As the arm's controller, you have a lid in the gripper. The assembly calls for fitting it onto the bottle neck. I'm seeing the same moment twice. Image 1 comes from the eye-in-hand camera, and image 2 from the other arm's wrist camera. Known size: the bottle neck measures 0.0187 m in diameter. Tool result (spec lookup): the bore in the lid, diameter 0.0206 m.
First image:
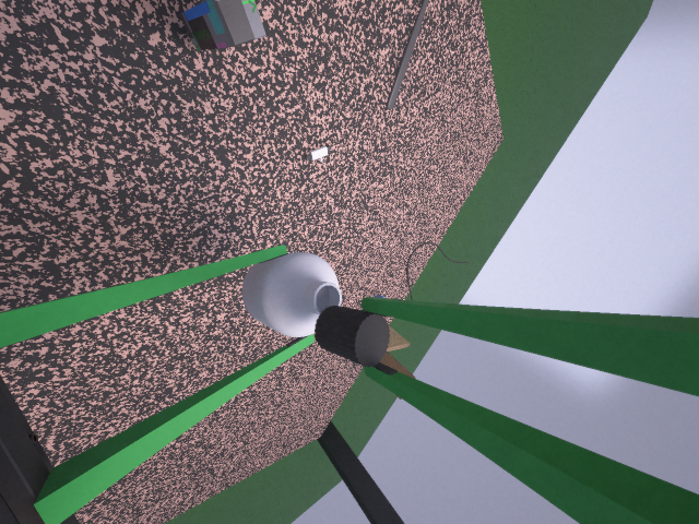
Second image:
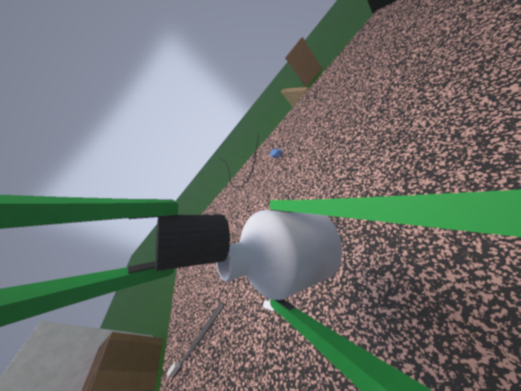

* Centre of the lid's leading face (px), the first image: [332, 327]
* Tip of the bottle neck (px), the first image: [328, 299]
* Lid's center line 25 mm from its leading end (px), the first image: [365, 337]
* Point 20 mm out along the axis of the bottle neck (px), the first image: [350, 303]
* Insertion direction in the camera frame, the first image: [-0.60, 0.02, 0.80]
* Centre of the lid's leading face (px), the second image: [221, 237]
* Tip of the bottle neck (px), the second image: [222, 263]
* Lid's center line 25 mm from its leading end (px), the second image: [168, 241]
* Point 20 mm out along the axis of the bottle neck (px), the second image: [184, 272]
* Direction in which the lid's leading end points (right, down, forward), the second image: [0.86, 0.04, 0.51]
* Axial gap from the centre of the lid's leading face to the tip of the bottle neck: 1.9 mm
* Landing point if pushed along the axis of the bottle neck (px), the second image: [225, 236]
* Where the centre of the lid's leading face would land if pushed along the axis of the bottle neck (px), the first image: [330, 326]
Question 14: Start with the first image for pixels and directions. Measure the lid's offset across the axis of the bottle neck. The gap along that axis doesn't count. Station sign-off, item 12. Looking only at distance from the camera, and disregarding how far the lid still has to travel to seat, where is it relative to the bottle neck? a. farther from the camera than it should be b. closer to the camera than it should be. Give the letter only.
a
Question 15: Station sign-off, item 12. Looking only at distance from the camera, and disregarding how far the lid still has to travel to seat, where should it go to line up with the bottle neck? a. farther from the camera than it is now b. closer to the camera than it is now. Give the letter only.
b
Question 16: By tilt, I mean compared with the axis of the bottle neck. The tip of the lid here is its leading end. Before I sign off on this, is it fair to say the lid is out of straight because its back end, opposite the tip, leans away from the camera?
Yes
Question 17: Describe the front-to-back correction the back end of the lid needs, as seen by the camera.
Leaning toward the camera
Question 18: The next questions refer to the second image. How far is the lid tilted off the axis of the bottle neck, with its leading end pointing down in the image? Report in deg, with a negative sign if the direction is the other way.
4
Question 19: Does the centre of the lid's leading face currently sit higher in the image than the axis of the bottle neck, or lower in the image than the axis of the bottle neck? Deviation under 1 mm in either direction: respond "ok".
Higher
